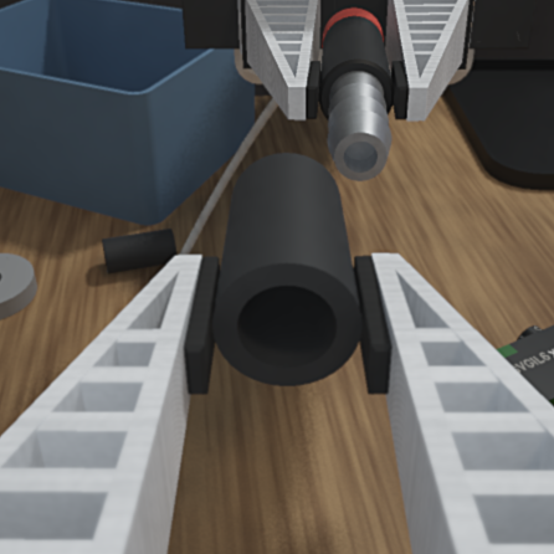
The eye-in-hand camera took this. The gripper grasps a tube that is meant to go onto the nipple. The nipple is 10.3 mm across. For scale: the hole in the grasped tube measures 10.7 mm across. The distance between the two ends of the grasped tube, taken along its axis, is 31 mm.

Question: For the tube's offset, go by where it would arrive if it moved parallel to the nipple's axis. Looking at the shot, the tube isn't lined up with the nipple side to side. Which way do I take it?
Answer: Right
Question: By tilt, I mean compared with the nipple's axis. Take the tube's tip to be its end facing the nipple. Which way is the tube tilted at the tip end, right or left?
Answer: Left
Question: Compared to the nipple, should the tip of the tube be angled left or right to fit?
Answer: Right.
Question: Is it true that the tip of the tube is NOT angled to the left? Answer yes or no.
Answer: no
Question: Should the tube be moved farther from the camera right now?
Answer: No
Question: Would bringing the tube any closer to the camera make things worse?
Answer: No
